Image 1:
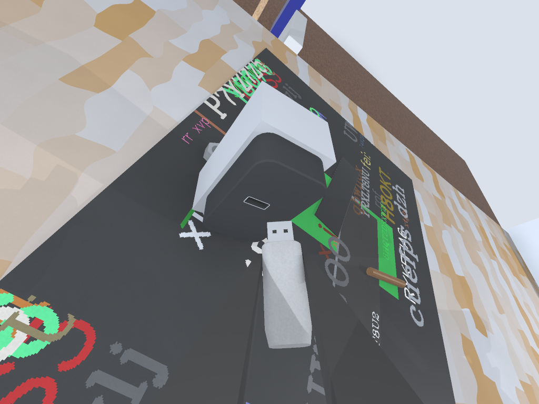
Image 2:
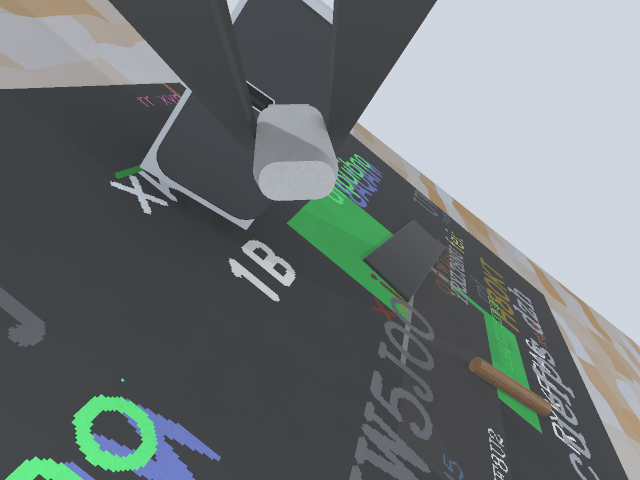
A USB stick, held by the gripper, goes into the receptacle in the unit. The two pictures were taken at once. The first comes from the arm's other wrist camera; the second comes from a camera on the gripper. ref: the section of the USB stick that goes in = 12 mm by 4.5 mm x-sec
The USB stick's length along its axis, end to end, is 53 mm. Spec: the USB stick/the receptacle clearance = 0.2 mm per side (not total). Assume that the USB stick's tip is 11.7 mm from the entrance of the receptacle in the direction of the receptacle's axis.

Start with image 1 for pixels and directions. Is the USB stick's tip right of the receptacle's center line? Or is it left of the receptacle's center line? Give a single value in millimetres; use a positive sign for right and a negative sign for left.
+11.2
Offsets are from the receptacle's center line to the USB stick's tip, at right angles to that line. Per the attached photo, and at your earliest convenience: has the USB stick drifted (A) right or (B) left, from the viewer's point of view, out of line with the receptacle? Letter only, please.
A
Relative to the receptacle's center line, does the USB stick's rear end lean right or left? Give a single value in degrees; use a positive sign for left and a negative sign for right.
-2
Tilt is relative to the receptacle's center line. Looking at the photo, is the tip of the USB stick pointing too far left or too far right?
It's pointing too far left.
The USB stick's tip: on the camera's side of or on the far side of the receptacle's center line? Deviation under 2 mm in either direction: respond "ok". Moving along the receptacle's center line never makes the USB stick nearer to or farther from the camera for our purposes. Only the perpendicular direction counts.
ok
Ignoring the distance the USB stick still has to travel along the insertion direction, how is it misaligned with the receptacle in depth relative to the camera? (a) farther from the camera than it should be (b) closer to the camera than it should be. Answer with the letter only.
a
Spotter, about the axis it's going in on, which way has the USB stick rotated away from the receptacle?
Counterclockwise
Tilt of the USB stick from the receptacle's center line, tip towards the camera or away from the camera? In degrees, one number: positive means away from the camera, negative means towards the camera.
+1
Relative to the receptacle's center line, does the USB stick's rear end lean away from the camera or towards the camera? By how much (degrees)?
1° towards
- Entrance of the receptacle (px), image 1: [256, 203]
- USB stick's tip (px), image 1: [279, 223]
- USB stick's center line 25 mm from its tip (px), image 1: [283, 272]
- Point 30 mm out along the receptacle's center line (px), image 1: [255, 257]
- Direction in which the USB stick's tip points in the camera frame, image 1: [-0.04, -0.80, 0.60]
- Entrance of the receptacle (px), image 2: [253, 96]
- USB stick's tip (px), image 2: [288, 111]
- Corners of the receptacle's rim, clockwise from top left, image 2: [240, 78], [274, 102], [265, 114], [231, 91]
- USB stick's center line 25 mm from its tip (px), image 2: [292, 137]
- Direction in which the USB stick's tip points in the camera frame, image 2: [-0.09, -0.49, 0.87]
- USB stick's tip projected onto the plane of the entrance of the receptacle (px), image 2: [289, 101]
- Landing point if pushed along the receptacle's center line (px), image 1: [278, 204]
